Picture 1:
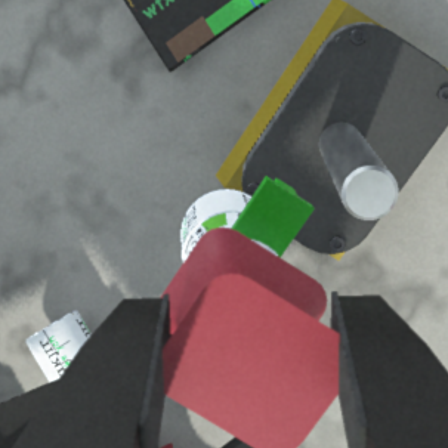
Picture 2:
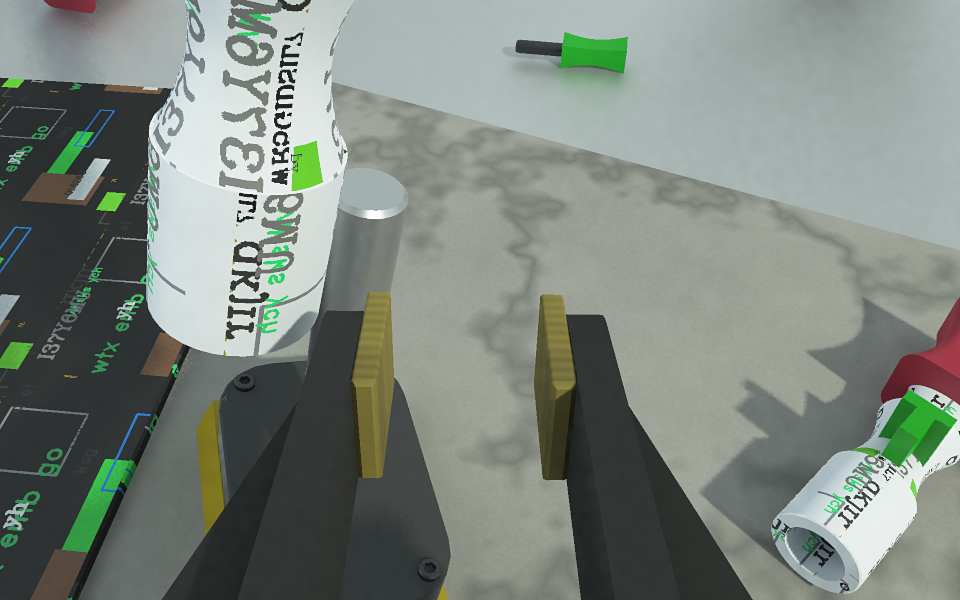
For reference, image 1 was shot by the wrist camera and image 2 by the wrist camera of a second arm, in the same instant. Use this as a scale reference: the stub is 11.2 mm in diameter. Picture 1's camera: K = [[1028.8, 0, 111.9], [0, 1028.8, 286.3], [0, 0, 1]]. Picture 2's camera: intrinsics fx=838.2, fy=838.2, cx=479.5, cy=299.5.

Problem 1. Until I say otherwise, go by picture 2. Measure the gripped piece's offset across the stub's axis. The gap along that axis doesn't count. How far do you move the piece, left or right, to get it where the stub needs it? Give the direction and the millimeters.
14.4 mm right
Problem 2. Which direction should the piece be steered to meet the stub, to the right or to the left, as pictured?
It should be steered to the right.
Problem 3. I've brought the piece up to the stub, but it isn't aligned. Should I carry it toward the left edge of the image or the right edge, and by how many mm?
The right edge, 14.4 mm
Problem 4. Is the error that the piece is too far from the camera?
No
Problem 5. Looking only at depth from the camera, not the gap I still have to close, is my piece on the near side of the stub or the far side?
It's on the near side.
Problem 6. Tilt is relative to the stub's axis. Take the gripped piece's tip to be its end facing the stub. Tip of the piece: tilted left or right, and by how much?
Left by 3°
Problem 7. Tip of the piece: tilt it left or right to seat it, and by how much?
Right by 3°
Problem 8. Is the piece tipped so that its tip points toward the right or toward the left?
Its tip points toward the left.
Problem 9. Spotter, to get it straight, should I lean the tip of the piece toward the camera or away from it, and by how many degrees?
Away from the camera, 3°
